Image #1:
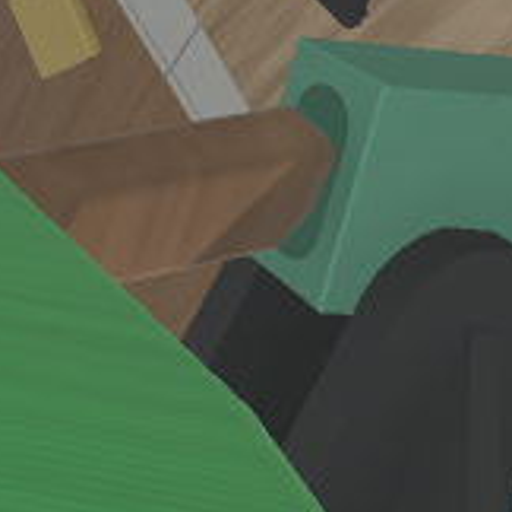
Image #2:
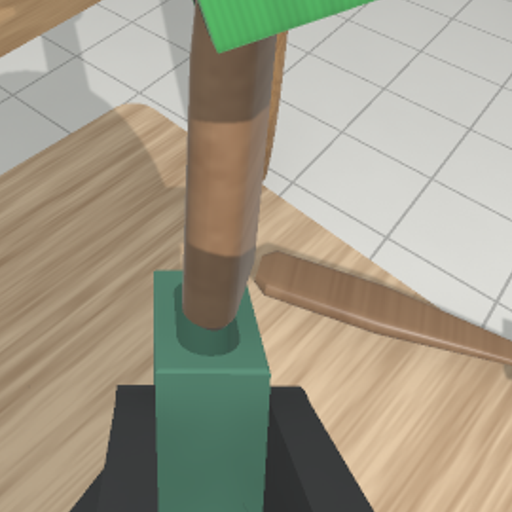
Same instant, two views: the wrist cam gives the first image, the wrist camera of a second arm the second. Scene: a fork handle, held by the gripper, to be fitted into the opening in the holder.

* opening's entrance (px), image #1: x=306, y=171
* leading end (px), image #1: x=310, y=172
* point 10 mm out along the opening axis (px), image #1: x=223, y=167
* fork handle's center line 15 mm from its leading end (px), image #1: x=176, y=198
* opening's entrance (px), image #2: x=205, y=313
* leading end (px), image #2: x=218, y=302
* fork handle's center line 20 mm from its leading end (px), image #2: x=226, y=179
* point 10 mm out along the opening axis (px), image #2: x=206, y=246
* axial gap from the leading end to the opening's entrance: 1.2 mm
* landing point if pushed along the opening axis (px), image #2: x=218, y=310
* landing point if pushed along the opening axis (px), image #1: x=320, y=172

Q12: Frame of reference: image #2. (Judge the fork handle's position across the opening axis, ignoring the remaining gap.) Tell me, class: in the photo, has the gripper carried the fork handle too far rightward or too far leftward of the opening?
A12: It has carried it too far rightward.

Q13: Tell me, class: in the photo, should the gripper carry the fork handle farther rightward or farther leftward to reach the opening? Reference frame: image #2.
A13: It should carry it farther leftward.

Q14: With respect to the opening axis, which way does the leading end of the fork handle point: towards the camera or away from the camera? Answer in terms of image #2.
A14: away

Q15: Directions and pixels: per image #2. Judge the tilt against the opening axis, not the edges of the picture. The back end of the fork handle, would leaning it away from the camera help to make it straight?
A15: Yes

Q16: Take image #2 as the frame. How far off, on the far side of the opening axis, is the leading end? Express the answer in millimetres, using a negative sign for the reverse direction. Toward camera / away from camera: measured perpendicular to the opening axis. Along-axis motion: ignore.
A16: 0.9

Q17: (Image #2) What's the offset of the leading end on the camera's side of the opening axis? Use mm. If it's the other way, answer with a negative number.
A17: -0.9

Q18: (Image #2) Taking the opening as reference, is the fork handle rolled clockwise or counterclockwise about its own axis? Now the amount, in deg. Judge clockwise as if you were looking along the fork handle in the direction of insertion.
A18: 20° clockwise

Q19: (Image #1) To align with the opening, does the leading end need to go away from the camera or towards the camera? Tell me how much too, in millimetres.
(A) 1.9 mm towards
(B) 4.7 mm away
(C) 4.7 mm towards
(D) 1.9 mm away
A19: D
